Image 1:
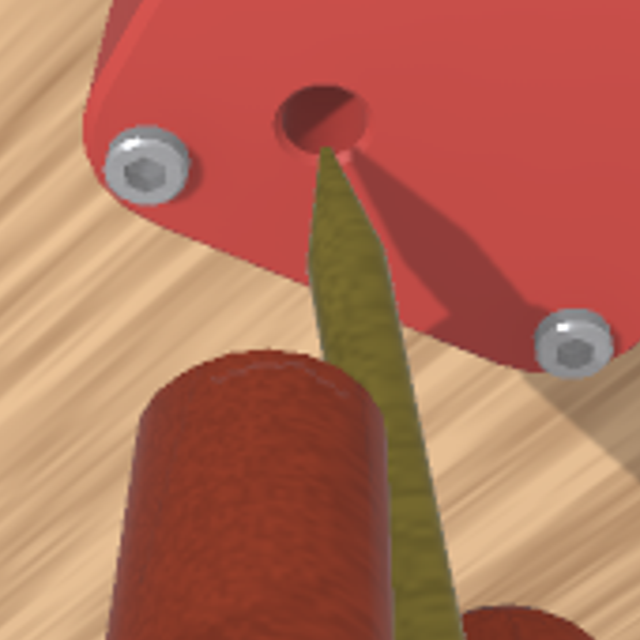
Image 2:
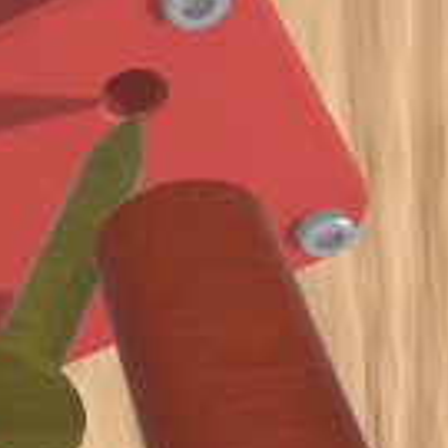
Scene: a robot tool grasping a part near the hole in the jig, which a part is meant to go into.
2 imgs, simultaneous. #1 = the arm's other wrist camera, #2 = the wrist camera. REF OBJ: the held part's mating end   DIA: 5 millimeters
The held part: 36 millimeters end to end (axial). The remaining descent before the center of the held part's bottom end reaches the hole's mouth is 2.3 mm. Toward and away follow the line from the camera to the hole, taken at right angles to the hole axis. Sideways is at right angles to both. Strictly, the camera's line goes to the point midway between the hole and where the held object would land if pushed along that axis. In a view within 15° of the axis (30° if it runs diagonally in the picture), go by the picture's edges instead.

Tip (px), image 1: (325, 148)
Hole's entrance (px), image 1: (324, 126)
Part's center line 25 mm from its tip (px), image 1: (402, 555)
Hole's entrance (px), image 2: (132, 96)
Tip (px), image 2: (137, 114)
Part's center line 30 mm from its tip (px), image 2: (31, 346)
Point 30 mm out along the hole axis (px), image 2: (231, 373)
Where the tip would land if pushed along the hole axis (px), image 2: (131, 97)
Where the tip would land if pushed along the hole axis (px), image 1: (325, 127)
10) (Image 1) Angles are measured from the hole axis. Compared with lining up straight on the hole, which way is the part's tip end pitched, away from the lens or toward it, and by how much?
Toward the lens, 27°
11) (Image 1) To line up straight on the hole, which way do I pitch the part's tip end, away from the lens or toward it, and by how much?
Away from the lens, 27°
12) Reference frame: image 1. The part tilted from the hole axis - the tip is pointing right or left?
Left
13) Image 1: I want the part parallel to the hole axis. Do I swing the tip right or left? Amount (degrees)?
Right, 10°
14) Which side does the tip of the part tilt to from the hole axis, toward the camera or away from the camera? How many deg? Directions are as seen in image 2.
Away, 16°
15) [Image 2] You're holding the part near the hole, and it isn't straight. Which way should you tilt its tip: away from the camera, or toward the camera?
toward
